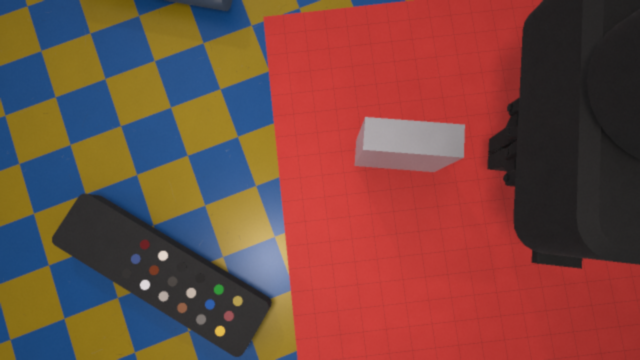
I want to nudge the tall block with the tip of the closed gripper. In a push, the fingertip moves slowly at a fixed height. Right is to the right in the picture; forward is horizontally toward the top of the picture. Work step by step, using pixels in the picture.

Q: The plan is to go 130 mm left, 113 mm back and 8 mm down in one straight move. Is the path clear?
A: Path of the gripper's tip: [501, 155] to [304, 328]
Height above the table: 50 mm to 42 mm
Nothing is in the way.
Answer: Yes.
